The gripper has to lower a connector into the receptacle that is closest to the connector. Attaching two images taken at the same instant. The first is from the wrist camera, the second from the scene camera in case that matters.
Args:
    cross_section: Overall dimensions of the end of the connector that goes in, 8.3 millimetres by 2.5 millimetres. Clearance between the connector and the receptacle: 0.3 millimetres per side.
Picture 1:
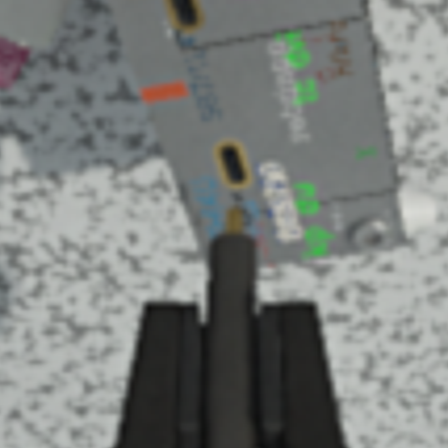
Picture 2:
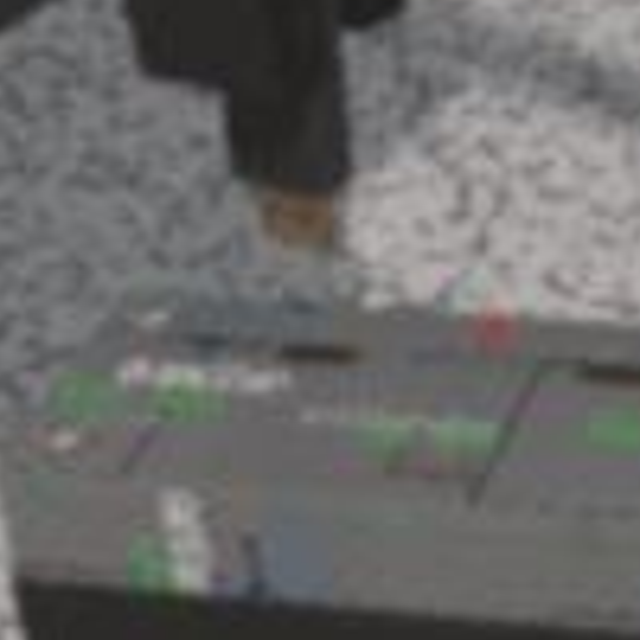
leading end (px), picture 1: (233, 226)
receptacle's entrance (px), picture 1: (232, 164)
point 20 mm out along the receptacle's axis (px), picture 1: (233, 261)
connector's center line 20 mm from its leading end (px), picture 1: (231, 333)
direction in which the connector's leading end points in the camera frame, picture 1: [0.02, -0.61, 0.79]
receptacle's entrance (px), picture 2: (317, 354)
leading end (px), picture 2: (298, 239)
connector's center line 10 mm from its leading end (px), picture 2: (288, 147)
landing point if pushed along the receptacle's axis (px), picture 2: (316, 354)
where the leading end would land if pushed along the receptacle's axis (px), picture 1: (233, 164)

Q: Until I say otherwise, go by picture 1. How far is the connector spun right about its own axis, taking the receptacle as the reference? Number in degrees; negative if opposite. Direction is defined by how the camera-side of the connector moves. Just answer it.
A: 13

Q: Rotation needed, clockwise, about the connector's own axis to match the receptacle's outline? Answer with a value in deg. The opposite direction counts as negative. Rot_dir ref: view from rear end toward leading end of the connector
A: -13

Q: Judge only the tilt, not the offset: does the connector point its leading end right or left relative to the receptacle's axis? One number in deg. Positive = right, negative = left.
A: 1

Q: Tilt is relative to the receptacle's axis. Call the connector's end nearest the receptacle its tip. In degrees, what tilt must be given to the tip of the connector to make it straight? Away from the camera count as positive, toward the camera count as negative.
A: -3°

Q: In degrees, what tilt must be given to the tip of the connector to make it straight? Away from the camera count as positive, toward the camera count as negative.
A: -3°

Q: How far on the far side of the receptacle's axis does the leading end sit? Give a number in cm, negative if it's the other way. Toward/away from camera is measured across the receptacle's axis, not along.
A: 0.00
